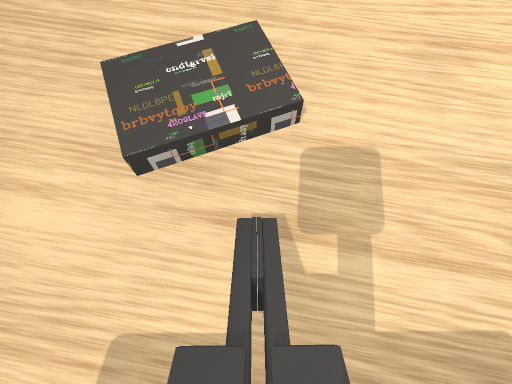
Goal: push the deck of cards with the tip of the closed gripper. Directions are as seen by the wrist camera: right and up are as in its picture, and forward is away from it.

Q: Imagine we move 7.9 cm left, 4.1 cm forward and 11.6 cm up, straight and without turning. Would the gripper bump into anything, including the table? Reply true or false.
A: true

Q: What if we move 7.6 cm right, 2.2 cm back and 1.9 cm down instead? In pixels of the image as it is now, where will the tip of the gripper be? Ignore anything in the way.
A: (476, 293)

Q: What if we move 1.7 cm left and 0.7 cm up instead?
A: (216, 216)

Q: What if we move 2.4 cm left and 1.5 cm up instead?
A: (200, 196)

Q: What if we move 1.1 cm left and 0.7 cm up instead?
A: (229, 215)
